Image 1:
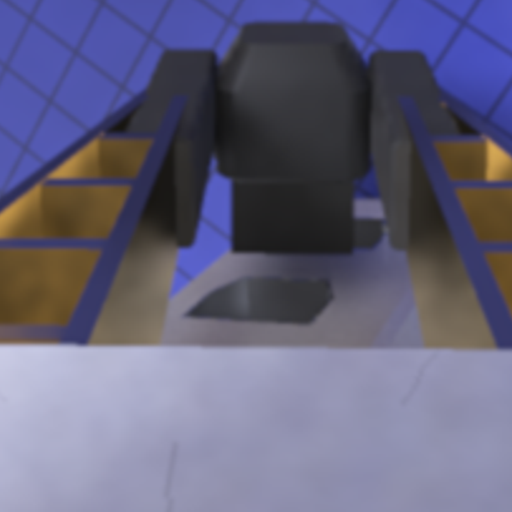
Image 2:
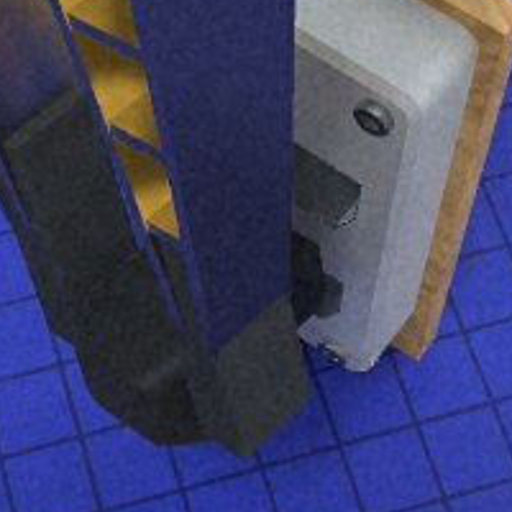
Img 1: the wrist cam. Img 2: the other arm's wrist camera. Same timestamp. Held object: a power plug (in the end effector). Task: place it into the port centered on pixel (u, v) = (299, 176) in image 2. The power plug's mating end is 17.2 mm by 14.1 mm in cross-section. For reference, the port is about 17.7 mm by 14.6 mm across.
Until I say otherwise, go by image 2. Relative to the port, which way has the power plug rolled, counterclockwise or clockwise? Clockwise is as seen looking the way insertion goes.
counterclockwise

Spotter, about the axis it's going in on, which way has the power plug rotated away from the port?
Counterclockwise

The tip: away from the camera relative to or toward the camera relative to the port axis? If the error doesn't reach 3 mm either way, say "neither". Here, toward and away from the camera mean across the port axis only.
away

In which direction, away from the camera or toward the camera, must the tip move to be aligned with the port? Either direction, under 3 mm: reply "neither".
toward

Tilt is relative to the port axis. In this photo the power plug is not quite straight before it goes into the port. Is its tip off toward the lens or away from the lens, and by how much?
Away from the lens, 2°

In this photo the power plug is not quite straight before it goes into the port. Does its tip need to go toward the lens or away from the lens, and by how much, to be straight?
Toward the lens, 2°

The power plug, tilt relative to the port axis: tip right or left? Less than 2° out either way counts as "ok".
right

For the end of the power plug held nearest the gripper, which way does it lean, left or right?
left
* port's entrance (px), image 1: [266, 298]
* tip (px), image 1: [292, 233]
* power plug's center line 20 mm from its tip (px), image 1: [292, 104]
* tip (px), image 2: [280, 253]
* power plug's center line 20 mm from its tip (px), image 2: [177, 344]
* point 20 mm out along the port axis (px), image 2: [208, 287]
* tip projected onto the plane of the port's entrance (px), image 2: [299, 230]
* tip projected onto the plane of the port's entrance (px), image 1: [295, 262]
